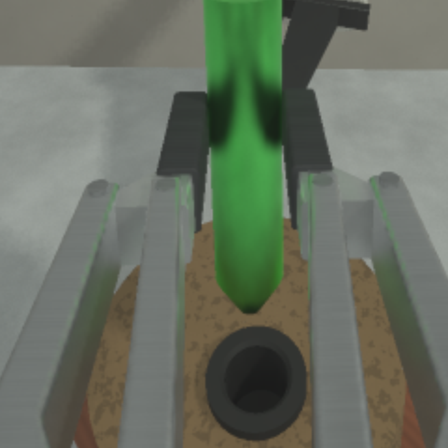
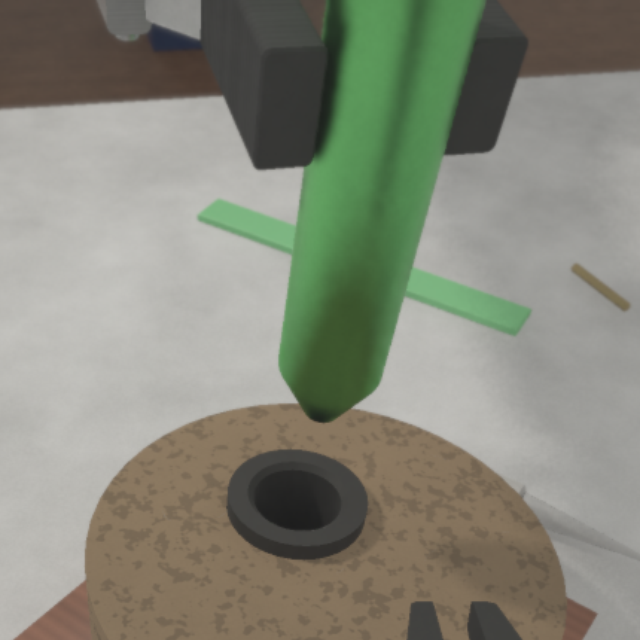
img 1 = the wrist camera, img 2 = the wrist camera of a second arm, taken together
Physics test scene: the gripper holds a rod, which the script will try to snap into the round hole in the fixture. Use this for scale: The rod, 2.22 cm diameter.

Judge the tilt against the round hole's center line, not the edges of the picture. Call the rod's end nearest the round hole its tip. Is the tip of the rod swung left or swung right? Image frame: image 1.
It's swung left.
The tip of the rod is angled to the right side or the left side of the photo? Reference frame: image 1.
It is angled to the left side.
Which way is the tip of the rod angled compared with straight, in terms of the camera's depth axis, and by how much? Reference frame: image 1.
Toward the camera, 9°
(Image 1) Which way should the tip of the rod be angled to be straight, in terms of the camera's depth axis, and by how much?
Away from the camera, 9°
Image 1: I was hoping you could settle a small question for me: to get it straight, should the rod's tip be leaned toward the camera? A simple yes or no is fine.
No
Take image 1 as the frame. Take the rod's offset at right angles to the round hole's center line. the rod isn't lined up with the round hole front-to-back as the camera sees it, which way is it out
back, away from the camera
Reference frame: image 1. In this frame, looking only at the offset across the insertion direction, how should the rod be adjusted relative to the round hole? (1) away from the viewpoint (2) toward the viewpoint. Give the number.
2
